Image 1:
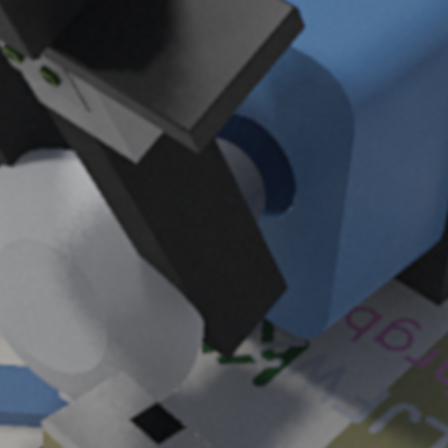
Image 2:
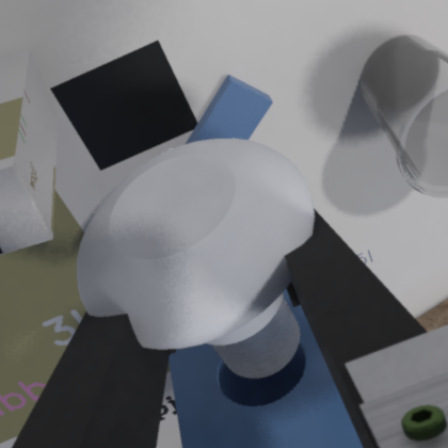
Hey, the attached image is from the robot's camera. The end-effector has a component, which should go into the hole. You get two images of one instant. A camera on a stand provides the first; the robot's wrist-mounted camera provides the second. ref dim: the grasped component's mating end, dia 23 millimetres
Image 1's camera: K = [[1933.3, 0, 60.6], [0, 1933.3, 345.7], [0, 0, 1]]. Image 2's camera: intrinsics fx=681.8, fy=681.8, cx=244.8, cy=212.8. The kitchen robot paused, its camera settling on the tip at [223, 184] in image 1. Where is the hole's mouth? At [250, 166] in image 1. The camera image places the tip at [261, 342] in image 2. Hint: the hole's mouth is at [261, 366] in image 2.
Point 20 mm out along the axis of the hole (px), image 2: [239, 319]
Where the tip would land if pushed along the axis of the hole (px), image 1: [240, 173]
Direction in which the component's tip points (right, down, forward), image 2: [0.35, 0.64, 0.69]

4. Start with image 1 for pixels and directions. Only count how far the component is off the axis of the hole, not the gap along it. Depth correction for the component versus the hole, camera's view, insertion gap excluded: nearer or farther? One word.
nearer
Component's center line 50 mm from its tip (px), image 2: [189, 230]
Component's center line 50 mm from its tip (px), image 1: [79, 285]
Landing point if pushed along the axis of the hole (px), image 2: [266, 354]

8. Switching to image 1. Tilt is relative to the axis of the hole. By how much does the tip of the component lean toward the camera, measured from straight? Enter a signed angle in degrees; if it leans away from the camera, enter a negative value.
-9°

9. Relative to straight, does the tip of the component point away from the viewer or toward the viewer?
away

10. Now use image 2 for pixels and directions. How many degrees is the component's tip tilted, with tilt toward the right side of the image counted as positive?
6°
